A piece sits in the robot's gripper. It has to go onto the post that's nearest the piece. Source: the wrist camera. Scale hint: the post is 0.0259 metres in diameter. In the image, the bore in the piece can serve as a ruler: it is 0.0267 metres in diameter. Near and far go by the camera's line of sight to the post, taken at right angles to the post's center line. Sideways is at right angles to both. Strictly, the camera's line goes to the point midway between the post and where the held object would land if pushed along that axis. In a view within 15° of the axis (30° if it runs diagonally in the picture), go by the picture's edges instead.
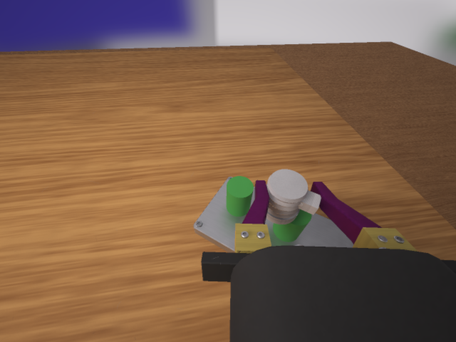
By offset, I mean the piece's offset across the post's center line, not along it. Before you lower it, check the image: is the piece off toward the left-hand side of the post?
Yes

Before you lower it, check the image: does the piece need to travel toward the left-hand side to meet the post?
No

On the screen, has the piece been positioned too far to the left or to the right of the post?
It has been positioned too far to the left.
